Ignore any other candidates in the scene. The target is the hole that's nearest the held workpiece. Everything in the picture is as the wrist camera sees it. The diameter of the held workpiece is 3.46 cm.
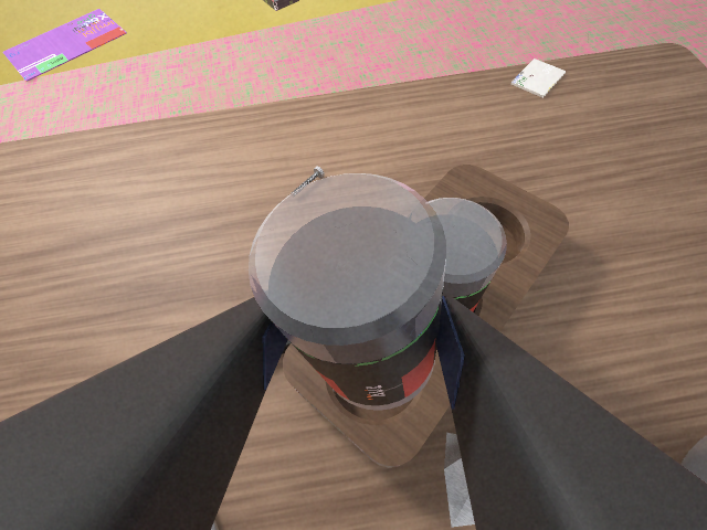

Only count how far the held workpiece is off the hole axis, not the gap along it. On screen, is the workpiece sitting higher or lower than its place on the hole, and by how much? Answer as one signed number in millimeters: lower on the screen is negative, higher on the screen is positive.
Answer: -4 mm
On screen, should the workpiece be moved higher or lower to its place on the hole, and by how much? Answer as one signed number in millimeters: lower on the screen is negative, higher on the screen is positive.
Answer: +4 mm
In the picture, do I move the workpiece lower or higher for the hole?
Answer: Move it higher in the picture.
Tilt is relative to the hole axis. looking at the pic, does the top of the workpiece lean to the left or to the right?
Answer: left
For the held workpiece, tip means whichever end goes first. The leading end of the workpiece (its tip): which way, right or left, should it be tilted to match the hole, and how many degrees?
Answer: Left, 6°
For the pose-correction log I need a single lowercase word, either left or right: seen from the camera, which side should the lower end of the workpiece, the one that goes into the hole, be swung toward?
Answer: left
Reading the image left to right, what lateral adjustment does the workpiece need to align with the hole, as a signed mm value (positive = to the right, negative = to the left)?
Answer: -1 mm
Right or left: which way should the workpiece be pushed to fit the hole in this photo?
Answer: It should be pushed to the left.
